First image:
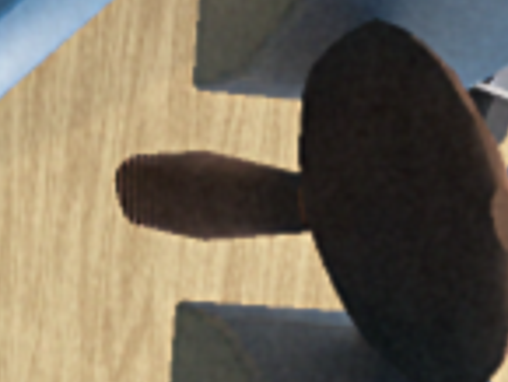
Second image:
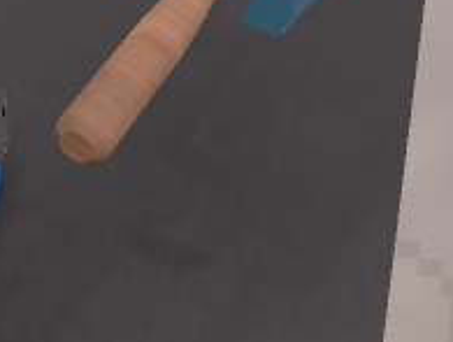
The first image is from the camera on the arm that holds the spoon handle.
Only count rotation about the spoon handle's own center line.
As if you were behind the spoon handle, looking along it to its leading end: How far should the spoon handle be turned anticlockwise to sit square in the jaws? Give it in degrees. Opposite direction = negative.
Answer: -18

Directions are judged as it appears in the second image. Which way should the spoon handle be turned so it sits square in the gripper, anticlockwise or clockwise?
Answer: Anticlockwise

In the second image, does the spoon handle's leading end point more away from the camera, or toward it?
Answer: Toward

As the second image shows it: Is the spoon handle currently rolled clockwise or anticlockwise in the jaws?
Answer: Clockwise
